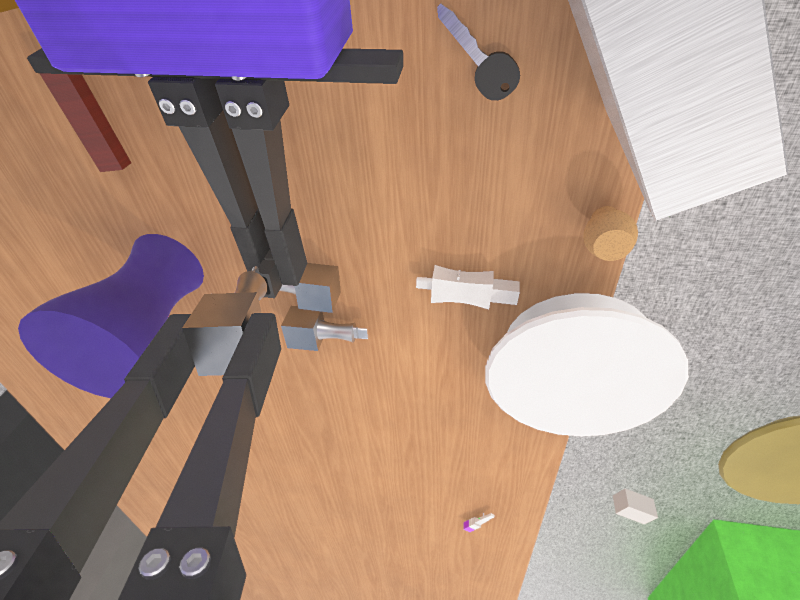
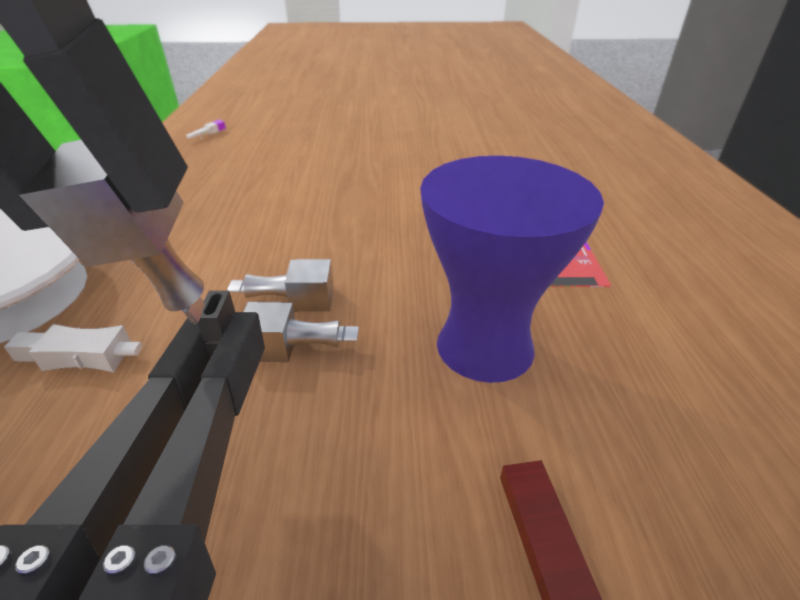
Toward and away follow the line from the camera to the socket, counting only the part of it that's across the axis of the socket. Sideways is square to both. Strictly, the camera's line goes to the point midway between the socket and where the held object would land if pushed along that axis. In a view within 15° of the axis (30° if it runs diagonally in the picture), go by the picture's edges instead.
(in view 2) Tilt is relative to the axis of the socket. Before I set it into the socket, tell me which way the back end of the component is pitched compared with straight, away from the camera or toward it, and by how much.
Toward the camera by 3°
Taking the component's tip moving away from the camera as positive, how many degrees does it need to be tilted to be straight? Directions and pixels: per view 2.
-3°
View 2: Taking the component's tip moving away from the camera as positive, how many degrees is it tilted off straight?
3°
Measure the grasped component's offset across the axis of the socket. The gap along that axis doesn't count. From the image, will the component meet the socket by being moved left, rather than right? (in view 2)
No
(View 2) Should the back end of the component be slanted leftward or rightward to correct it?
It should be slanted rightward.
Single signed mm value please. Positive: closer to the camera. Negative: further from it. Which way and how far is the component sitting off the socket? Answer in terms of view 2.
9
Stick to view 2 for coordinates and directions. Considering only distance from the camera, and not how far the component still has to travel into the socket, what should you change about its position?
Move it farther from the camera
